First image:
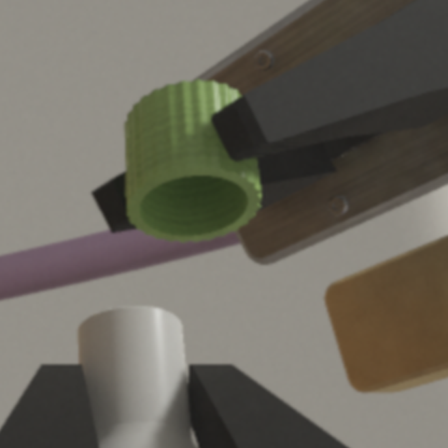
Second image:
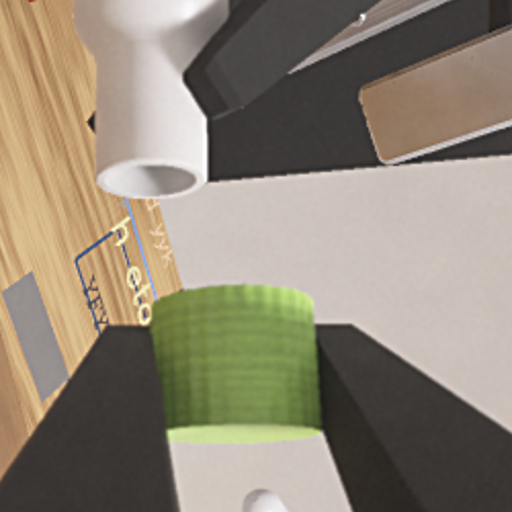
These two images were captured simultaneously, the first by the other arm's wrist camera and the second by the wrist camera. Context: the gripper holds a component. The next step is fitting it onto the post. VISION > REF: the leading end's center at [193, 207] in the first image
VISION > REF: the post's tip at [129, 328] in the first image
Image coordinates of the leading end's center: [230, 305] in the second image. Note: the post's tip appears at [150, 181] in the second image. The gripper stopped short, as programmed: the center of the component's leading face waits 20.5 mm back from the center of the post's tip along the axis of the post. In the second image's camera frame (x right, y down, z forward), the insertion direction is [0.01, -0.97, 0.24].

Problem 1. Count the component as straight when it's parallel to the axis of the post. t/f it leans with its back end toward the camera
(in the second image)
true
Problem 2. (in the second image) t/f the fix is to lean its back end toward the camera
false
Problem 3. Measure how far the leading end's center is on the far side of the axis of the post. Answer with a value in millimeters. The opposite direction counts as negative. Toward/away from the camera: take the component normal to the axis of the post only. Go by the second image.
-5.3
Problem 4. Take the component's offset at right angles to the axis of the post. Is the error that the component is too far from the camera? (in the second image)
No
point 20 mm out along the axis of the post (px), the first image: [122, 224]
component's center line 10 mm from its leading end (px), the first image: [189, 159]
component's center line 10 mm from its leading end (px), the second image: [233, 377]
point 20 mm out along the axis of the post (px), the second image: [151, 311]
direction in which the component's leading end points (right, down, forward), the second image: [-0.01, -0.96, 0.27]
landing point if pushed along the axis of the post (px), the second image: [226, 166]
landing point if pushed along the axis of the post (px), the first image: [204, 316]
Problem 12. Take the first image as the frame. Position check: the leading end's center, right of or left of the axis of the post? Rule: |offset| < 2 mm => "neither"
right
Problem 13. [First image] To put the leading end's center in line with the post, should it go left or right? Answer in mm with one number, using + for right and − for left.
-12.2
